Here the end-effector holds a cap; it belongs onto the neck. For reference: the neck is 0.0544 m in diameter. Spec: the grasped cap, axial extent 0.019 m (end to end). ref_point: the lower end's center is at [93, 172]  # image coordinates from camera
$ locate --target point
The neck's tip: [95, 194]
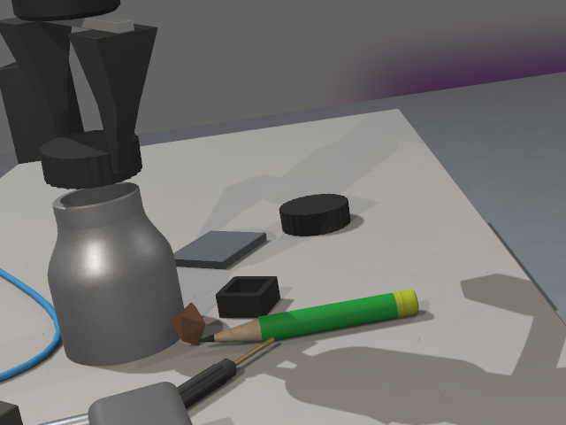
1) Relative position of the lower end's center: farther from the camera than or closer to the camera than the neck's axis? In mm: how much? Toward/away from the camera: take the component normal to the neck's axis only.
Unclear from this view: somewhere between 10.0 mm closer and 2.0 mm farther. A closer look or another angle would help.
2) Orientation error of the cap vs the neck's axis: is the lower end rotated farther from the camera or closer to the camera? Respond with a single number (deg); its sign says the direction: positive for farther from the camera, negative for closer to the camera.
+6
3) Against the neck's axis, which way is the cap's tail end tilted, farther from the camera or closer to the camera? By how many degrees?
6° closer
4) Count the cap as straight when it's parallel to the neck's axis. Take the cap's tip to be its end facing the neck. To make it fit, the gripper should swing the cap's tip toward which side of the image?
Right
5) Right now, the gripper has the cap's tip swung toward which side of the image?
Left
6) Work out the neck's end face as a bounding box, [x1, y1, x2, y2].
[53, 182, 137, 206]
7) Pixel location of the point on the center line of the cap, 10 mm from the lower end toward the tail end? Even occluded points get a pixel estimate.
[91, 157]
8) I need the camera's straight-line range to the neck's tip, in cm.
54.4 cm
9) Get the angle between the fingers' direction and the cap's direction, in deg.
0
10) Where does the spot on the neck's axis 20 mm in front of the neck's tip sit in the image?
[89, 163]
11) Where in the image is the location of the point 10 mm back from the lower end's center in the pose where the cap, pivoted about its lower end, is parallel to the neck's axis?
[90, 156]
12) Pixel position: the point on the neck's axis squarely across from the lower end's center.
[90, 171]
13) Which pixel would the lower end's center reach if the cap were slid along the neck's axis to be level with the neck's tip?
[98, 195]
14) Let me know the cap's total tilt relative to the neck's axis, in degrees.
7
